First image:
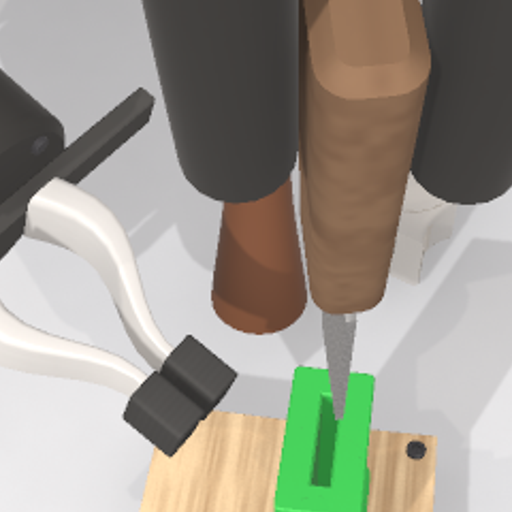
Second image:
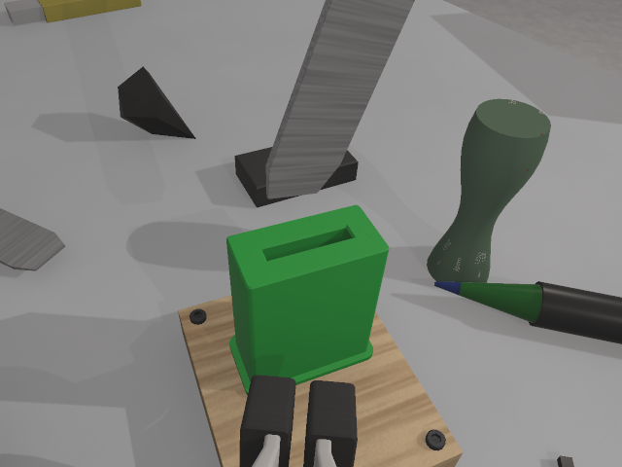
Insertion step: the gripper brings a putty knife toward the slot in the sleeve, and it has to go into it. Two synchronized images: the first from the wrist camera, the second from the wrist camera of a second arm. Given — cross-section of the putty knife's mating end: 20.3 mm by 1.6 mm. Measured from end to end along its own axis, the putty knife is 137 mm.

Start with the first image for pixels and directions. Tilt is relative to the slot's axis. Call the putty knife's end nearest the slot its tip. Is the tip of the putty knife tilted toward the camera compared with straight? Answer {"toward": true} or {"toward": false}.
{"toward": false}

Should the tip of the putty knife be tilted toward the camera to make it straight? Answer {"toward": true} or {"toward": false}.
{"toward": true}

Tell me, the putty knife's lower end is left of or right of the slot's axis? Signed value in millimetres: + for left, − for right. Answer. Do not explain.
-0.2

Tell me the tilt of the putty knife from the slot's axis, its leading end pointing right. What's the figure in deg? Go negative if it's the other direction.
0.0

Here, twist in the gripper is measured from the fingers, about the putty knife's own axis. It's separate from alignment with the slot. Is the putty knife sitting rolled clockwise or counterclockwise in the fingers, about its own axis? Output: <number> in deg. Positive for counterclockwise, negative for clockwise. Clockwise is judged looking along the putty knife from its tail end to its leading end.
7.2

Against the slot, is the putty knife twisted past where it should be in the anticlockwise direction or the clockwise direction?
anticlockwise

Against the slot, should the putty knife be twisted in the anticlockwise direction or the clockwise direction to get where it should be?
clockwise

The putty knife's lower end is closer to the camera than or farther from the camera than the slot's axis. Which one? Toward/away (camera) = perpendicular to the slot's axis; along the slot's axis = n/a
Farther

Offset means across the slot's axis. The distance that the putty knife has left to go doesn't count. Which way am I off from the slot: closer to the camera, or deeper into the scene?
Deeper into the scene.

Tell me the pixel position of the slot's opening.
(326, 438)

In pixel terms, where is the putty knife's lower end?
(331, 379)

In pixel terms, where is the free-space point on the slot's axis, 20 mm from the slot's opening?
(330, 388)

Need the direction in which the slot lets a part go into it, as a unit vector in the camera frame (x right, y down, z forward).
[-0.09, 0.75, 0.66]

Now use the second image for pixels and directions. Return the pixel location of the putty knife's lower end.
(292, 195)

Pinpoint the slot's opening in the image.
(308, 242)

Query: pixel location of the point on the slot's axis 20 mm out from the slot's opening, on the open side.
(312, 178)

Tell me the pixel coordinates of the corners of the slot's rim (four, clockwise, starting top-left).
(261, 248), (346, 226), (352, 236), (267, 259)

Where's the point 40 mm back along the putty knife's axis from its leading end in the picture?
(366, 15)

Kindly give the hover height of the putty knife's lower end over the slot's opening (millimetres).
16.4 mm

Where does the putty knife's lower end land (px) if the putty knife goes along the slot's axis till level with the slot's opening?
(291, 246)

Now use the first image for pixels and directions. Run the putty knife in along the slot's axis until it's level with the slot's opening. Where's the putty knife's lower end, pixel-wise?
(328, 421)
